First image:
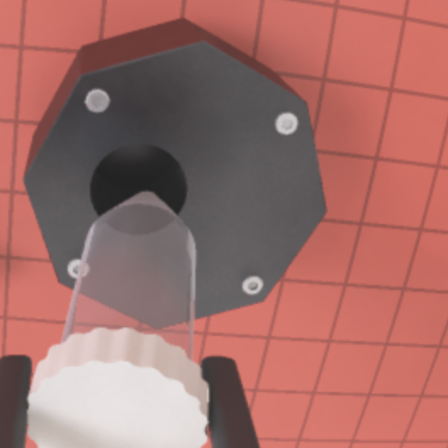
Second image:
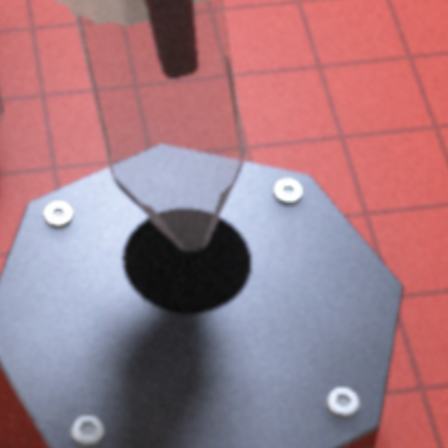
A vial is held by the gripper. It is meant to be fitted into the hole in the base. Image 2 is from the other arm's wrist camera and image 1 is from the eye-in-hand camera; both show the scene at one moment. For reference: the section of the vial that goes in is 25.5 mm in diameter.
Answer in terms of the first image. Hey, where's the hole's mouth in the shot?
(138, 190)

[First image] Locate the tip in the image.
(146, 202)

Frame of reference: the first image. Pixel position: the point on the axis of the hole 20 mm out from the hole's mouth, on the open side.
(143, 220)

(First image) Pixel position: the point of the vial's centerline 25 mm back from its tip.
(139, 257)

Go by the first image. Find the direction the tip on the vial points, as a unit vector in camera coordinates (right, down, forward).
[0.15, -0.53, 0.83]

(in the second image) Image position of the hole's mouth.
(186, 259)

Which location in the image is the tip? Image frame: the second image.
(192, 238)

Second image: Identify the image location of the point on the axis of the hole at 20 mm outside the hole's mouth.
(191, 198)

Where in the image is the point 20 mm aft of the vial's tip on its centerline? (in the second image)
(179, 168)

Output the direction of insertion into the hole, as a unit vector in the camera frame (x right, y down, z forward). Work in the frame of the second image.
[0.01, 0.68, 0.74]

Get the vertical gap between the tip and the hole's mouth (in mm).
9.0 mm

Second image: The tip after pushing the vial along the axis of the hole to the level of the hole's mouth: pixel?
(190, 265)

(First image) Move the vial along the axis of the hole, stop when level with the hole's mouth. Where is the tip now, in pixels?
(144, 189)

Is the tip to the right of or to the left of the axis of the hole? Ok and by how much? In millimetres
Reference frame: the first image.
Right, 1.5 mm

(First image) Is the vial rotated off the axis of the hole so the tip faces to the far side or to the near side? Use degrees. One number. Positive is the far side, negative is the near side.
-6

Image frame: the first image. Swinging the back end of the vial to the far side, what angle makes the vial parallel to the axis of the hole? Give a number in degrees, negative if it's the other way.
-6
